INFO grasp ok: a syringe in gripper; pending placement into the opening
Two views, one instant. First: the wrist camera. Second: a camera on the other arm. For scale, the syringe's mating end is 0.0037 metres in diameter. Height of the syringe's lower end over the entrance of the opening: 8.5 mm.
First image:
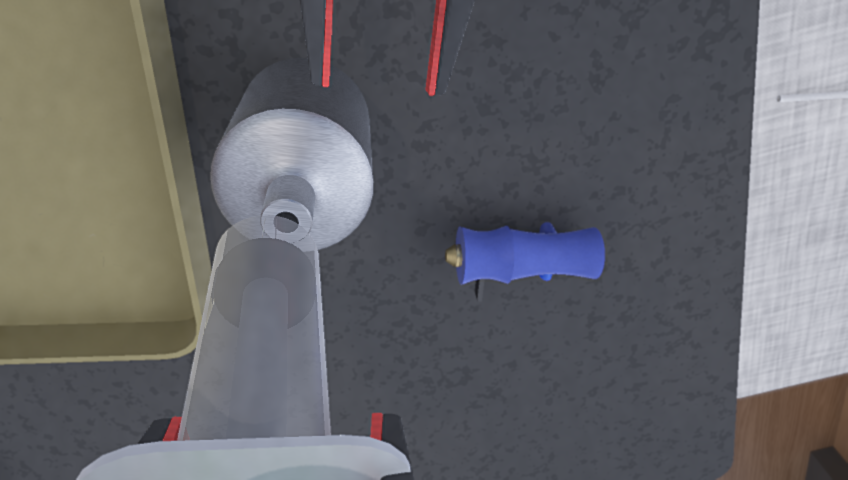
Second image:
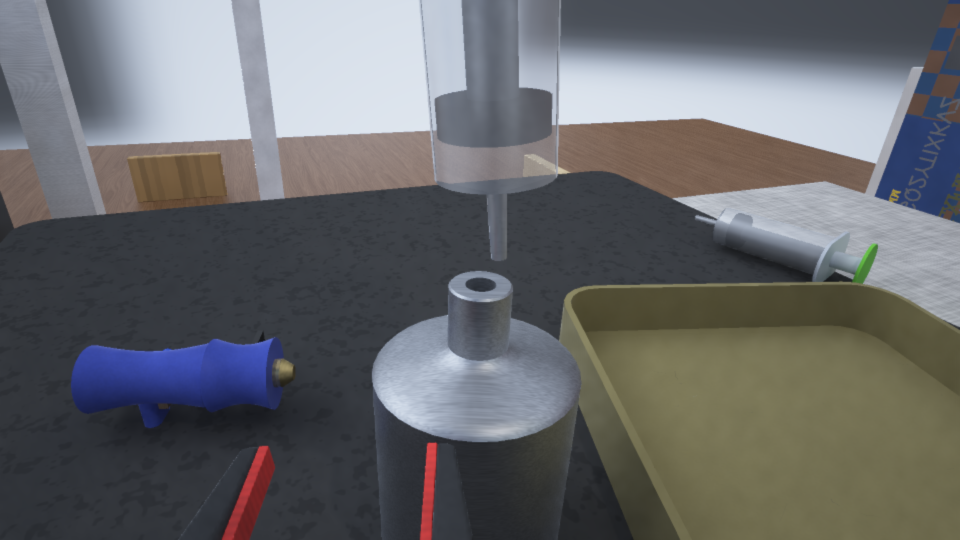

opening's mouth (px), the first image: [286, 222]
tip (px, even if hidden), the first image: [270, 221]
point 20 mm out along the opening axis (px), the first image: [277, 266]
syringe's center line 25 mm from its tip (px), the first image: [266, 282]
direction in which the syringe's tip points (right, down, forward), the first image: [-0.18, -0.52, 0.83]
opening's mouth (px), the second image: [480, 284]
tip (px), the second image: [498, 257]
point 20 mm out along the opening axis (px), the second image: [485, 190]
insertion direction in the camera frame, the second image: [-0.04, 0.89, 0.45]
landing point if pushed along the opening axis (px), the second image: [496, 296]
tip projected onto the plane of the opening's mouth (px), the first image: [274, 204]
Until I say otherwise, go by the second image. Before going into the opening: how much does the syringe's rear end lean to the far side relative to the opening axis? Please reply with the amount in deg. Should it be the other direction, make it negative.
-1
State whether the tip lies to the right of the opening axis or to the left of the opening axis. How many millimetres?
3.3 mm right
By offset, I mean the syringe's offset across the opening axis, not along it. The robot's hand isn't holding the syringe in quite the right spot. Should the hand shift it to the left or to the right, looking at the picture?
It should shift it to the left.
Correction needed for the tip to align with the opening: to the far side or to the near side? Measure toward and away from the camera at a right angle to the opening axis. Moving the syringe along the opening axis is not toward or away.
far side
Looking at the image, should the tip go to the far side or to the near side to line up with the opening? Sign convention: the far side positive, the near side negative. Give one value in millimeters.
+4.9
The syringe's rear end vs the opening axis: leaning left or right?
left
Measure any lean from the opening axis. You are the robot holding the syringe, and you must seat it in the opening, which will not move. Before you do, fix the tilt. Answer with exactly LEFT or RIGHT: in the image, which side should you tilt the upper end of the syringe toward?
RIGHT
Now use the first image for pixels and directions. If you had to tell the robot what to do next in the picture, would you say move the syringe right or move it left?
I'd say move it right.
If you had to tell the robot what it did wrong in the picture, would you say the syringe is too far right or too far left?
I'd say it's too far left.
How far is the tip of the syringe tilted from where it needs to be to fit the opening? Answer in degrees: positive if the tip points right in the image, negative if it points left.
-5°
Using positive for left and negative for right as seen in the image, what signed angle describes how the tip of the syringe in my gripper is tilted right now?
5°
